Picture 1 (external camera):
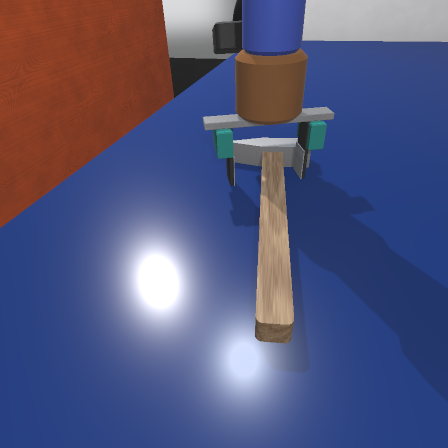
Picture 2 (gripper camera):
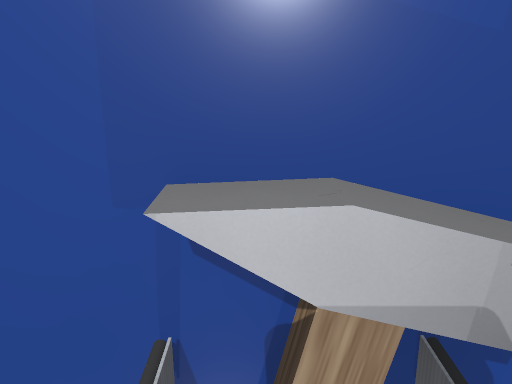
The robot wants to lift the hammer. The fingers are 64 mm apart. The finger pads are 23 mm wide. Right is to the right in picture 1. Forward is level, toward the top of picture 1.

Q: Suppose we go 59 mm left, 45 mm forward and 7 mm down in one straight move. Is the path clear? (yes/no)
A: no
